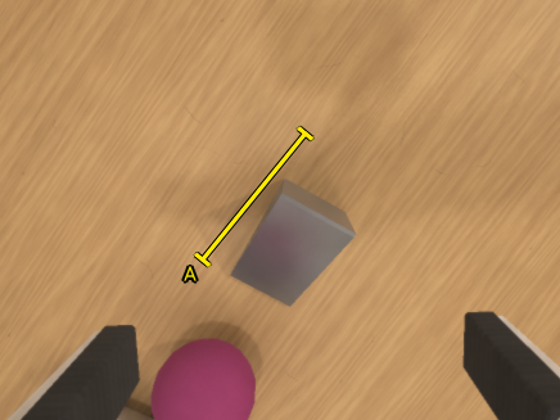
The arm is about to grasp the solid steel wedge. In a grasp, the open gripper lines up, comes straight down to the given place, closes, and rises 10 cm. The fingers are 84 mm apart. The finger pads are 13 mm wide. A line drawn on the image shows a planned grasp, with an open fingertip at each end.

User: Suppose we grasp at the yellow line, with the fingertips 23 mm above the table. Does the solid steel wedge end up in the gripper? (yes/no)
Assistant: no
